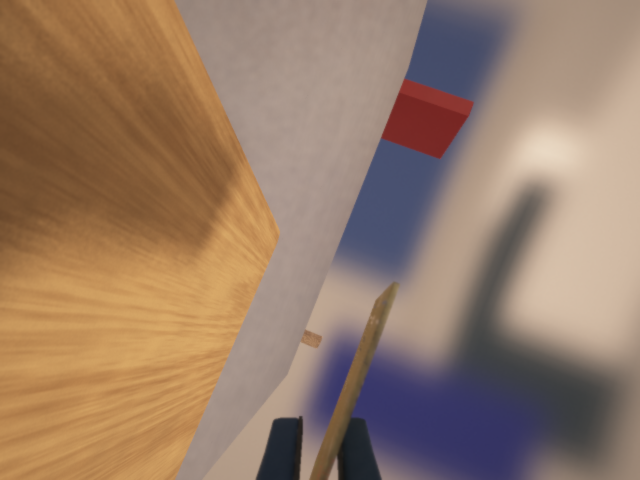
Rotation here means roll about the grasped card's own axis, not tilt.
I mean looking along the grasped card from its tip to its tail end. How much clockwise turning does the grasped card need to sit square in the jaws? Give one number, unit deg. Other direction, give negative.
+22
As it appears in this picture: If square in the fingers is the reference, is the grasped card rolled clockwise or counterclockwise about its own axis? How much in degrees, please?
22° clockwise
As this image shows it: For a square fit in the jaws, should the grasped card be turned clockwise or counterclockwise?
Counterclockwise
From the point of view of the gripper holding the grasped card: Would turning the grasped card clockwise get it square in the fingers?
No
